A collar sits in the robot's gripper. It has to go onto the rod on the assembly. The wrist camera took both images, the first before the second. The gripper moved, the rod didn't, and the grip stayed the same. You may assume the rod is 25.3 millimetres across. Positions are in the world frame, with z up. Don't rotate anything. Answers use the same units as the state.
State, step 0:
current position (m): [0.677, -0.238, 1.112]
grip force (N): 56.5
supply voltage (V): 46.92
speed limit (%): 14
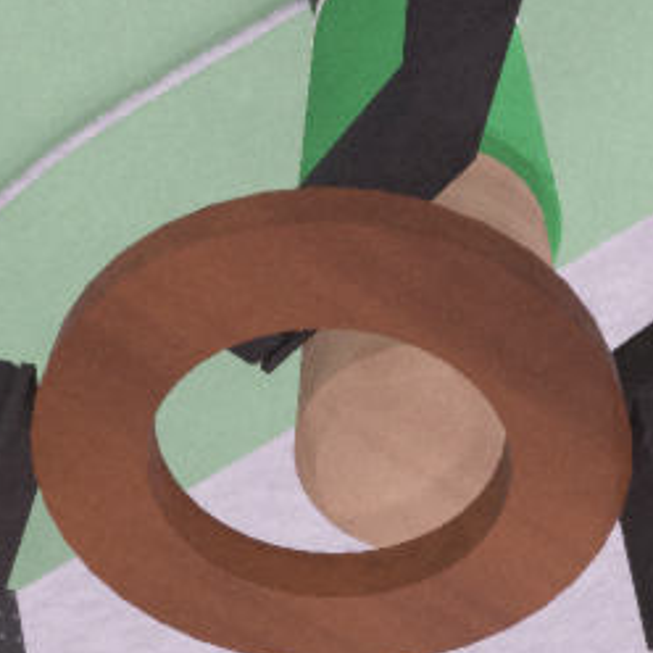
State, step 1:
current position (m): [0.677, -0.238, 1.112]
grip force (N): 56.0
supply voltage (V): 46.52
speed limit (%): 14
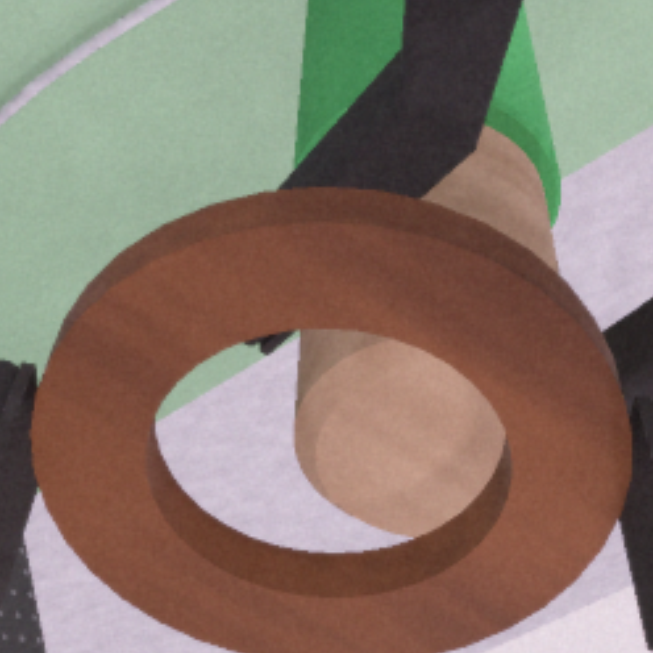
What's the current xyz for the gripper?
[0.677, -0.238, 1.112]

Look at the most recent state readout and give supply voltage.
46.52 V

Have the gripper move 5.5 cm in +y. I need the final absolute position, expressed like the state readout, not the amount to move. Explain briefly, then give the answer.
Now at [0.677, -0.238, 1.112]
Move by [0.000, 0.055, 0.000]
x: 0.677 + 0.000 = 0.677
y: -0.238 + 0.055 = -0.183
z: 1.112 + 0.000 = 1.112
Answer: [0.677, -0.183, 1.112]
